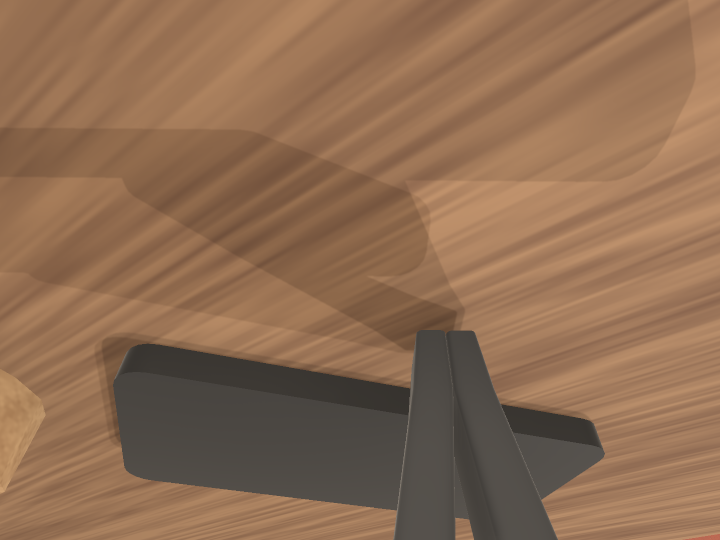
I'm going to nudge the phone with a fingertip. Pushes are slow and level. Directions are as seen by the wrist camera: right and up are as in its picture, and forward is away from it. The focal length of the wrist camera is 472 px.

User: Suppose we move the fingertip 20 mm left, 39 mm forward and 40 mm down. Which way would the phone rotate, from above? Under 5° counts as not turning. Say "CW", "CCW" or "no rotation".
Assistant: no rotation

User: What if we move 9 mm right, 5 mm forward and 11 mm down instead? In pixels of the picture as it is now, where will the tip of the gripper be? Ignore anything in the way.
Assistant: [468, 389]

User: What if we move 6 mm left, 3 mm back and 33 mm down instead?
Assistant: [423, 478]

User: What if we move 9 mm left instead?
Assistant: [408, 352]

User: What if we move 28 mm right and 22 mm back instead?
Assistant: [578, 369]

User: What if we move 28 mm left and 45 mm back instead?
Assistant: [328, 396]
